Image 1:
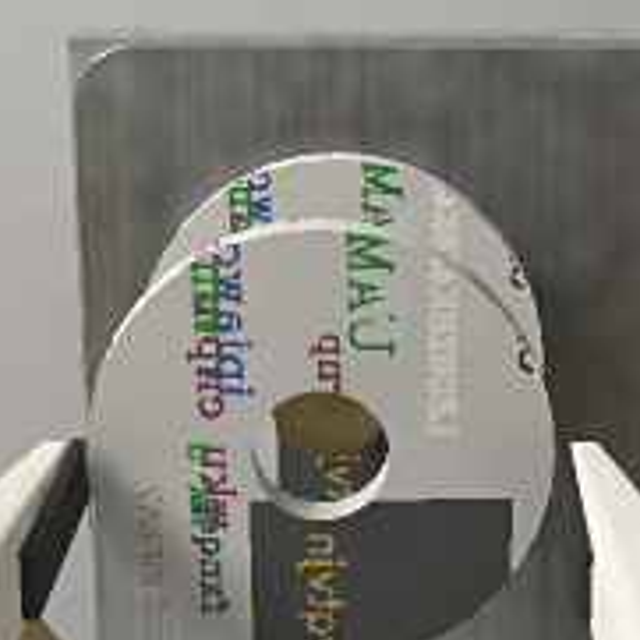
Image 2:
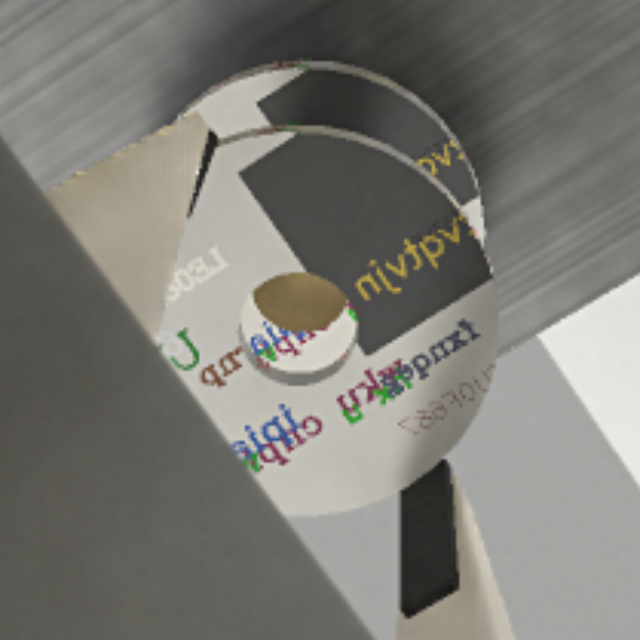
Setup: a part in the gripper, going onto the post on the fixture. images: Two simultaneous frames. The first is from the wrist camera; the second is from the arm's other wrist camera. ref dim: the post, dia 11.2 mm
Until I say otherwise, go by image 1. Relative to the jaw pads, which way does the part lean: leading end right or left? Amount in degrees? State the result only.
Left, 1 degree
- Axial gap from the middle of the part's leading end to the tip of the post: 9.8 mm
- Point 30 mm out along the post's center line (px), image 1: (304, 507)
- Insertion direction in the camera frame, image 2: [0.01, -0.33, 0.94]
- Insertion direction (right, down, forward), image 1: [0.03, -0.27, 0.96]
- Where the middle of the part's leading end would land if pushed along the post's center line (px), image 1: (328, 409)
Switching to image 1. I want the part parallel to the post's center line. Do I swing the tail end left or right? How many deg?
Left, 3 degrees
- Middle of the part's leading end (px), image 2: (299, 317)
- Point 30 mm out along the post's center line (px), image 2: (282, 399)
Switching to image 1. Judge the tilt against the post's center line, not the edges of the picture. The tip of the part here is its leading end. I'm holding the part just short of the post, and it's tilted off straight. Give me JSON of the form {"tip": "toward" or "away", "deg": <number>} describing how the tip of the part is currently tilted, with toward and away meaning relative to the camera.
{"tip": "toward", "deg": 3}
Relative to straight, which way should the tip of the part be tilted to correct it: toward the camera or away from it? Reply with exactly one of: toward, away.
away
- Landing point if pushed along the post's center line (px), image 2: (304, 284)
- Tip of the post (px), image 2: (300, 286)
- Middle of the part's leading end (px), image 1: (321, 439)
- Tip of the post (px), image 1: (328, 404)
